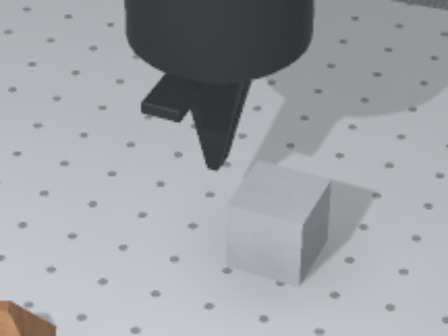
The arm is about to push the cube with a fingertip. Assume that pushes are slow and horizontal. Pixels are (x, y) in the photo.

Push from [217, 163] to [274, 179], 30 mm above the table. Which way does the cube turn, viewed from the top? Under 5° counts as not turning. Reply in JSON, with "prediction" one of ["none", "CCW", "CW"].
{"prediction": "CW"}
